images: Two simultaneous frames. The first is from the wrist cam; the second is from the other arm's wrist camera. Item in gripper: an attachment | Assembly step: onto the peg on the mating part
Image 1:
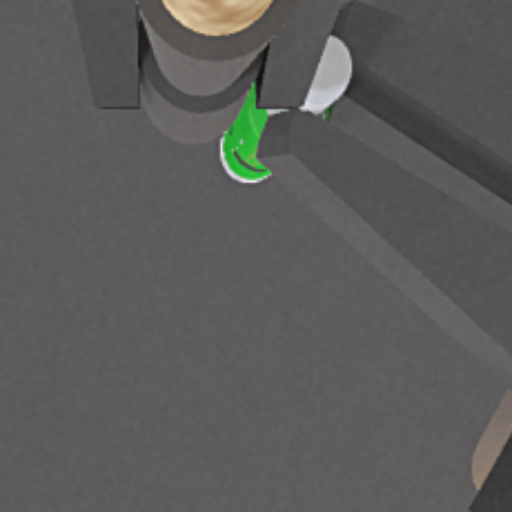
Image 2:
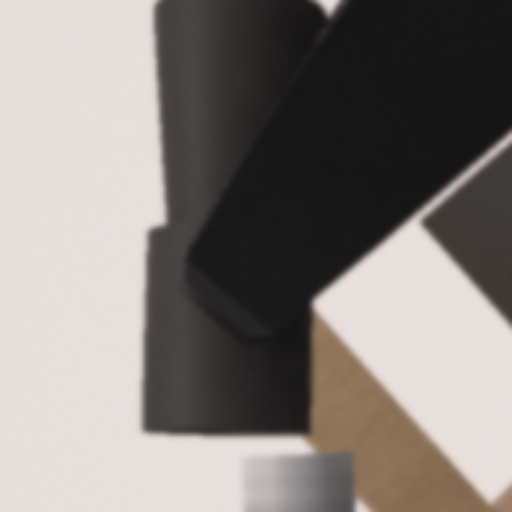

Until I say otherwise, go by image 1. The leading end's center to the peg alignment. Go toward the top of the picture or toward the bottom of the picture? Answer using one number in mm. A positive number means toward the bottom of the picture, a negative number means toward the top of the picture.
-3
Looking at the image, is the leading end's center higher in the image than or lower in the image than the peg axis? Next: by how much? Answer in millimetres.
lower, 3 mm
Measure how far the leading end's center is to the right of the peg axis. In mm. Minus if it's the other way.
-23
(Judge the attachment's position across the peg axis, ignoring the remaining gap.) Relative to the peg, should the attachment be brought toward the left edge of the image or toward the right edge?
It should be brought toward the right edge.
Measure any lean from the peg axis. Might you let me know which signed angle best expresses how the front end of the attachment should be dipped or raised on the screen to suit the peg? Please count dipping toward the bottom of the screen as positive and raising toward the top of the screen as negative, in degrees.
-4°
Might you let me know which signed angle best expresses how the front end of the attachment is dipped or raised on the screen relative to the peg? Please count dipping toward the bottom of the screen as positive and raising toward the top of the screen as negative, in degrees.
+4°
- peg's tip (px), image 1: (321, 70)
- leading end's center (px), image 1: (193, 84)
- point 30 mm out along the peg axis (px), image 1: (369, 16)
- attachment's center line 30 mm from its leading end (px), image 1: (206, 18)
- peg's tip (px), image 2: (296, 454)
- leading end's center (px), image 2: (226, 434)
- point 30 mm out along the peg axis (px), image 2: (283, 137)
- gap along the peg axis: 3 mm
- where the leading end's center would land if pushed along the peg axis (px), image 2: (227, 459)
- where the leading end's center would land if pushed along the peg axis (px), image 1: (193, 88)
